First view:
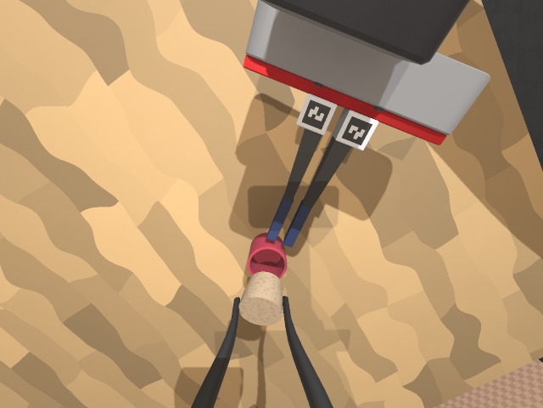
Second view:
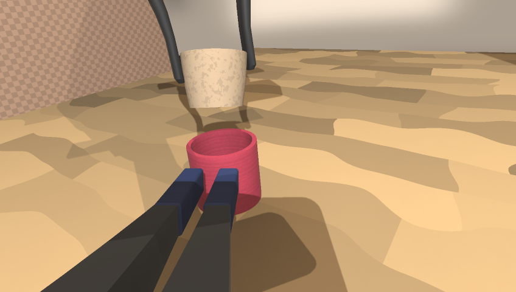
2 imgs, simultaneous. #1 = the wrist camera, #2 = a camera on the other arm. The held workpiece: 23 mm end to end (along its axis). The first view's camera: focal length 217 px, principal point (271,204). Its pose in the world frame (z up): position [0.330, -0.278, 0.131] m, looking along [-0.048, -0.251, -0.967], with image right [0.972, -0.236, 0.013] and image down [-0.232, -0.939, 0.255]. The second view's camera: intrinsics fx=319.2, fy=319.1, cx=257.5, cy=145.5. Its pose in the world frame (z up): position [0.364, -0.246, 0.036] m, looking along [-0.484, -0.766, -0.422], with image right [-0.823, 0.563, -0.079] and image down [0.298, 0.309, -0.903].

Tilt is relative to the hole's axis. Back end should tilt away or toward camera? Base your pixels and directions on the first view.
toward
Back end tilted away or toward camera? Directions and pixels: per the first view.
away
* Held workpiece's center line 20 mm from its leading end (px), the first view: (260,308)
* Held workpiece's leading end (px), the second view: (216,106)
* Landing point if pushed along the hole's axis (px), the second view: (220,136)
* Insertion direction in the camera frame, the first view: [-0.01, -0.25, 0.97]
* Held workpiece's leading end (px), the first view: (265,283)
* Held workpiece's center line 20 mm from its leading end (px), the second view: (214,60)
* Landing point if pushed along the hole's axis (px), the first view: (265,272)
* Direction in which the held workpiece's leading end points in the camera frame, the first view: [0.13, -0.50, 0.86]
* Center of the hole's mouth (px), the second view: (221,141)
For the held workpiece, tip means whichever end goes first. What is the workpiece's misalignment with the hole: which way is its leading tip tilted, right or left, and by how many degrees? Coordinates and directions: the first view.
Right, 8 degrees
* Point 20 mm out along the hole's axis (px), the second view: (215,97)
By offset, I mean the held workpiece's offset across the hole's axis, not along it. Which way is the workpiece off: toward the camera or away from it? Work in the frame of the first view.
Away from the camera, 6.2 mm.
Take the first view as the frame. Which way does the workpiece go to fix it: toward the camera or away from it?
Toward the camera, 6.2 mm.
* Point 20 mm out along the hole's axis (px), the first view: (267,280)
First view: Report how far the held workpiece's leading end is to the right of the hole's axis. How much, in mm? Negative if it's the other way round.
-1.1
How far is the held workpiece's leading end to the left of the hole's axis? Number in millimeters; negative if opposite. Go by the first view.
1.1
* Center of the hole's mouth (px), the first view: (267,265)
